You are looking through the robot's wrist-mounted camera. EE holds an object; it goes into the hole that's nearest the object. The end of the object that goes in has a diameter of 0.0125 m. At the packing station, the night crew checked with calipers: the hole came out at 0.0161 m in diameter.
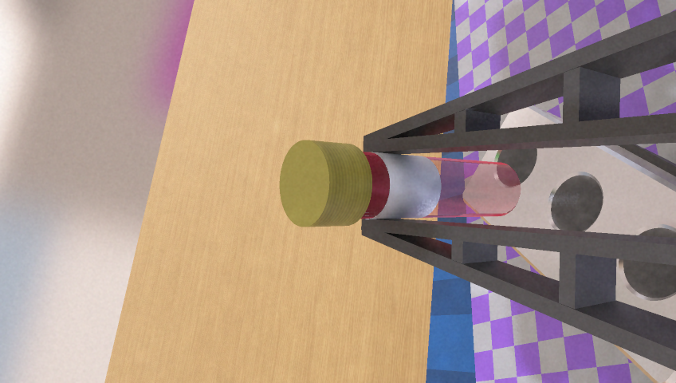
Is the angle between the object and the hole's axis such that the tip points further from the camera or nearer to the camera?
Further

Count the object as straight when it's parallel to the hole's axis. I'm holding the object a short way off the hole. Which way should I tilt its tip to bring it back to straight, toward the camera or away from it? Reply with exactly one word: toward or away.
toward

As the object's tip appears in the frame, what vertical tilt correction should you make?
Tip tilted down

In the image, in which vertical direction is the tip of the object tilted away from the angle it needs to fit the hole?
Up

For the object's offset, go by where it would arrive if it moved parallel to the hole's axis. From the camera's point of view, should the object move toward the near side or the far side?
Toward the far side.

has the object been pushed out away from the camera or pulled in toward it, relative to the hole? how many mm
pulled in toward the camera, 6.4 mm

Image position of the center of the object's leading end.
(499,189)

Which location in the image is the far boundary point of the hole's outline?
(551,195)

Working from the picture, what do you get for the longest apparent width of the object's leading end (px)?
48 px

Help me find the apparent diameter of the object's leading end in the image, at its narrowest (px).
40 px

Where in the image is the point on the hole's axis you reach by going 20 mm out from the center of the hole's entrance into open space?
(521,183)

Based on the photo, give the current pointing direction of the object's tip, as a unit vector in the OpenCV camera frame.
[0.78, 0.02, 0.62]

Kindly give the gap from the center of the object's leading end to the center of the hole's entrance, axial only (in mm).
31.6 mm

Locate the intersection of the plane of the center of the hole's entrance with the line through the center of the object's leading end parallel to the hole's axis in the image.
(588,221)
